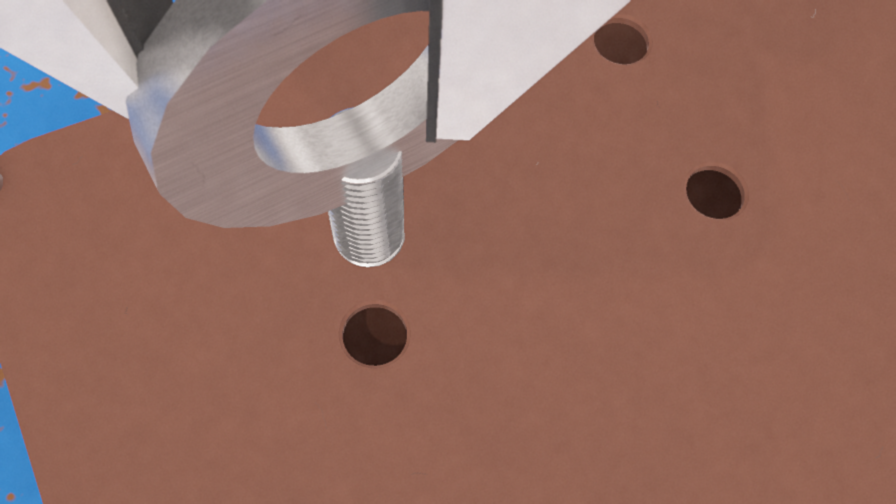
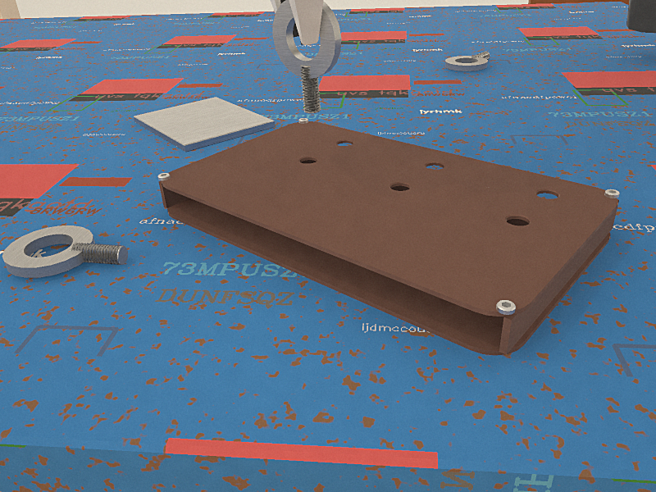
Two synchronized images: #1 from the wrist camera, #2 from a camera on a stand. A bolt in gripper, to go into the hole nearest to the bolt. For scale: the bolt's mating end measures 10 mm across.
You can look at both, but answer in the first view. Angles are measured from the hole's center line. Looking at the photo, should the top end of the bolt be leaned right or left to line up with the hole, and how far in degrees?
Right, 2°
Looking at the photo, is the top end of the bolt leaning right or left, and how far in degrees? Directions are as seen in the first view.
Left, 2°
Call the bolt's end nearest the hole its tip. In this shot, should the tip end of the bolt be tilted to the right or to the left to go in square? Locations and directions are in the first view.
It should be tilted to the left.
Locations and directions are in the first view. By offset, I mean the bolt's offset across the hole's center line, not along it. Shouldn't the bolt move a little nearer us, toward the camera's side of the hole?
Yes
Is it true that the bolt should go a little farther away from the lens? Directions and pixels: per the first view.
No
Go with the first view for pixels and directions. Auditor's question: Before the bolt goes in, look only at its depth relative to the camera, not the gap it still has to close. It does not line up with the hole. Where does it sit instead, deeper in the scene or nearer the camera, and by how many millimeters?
Deeper in the scene, 5 mm
